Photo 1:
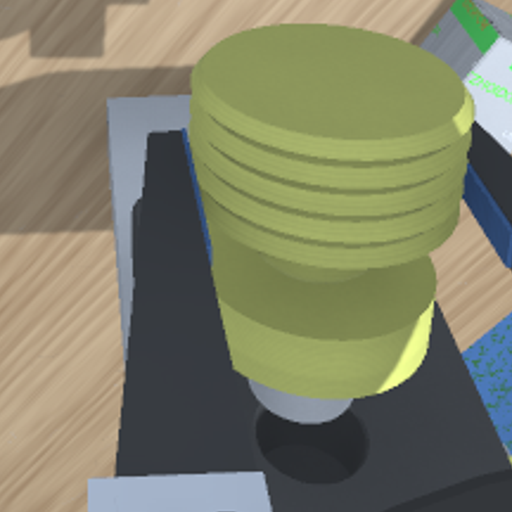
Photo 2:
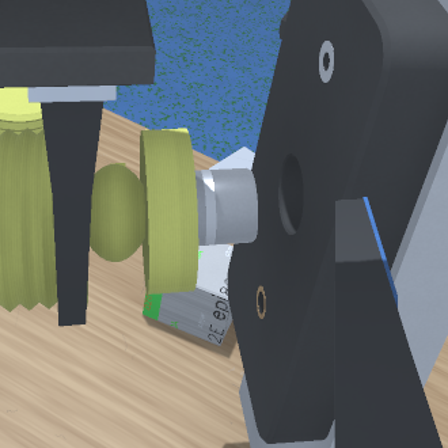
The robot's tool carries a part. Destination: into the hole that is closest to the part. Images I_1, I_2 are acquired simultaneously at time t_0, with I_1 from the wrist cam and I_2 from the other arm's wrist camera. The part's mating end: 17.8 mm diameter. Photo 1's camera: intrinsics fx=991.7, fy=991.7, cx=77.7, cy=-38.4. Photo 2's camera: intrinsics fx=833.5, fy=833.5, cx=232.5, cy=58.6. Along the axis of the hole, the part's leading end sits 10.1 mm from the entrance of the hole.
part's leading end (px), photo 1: x=300, y=384
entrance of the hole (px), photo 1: x=310, y=432
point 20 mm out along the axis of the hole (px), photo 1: x=318, y=349
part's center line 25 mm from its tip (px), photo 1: x=311, y=262
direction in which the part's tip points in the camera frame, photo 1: [0.00, 0.94, 0.35]
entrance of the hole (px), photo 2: x=290, y=194
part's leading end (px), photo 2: x=251, y=204
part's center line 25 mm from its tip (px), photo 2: x=148, y=210
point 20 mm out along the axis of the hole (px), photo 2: x=211, y=193
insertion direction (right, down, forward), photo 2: [0.97, 0.04, 0.24]
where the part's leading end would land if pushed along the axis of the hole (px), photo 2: x=291, y=204
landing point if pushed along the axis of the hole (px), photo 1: x=296, y=425
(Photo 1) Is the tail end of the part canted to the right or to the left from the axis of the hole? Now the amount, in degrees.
0 degrees
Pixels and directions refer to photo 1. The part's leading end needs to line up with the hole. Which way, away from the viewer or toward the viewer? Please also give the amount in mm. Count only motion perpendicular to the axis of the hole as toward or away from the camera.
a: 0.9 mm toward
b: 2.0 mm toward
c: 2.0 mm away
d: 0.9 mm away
a
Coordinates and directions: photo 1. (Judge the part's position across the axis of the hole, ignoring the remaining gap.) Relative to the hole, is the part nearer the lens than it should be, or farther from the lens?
Farther
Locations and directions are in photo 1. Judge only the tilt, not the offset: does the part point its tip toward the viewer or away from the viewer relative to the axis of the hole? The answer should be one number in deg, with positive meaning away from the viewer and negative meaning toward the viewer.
-6
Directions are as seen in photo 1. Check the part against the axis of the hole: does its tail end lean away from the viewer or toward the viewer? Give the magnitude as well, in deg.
6 degrees away
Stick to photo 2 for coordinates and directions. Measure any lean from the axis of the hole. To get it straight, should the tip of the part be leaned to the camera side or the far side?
Lean it 6° to the far side.
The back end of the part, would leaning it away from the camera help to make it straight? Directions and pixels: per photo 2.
No
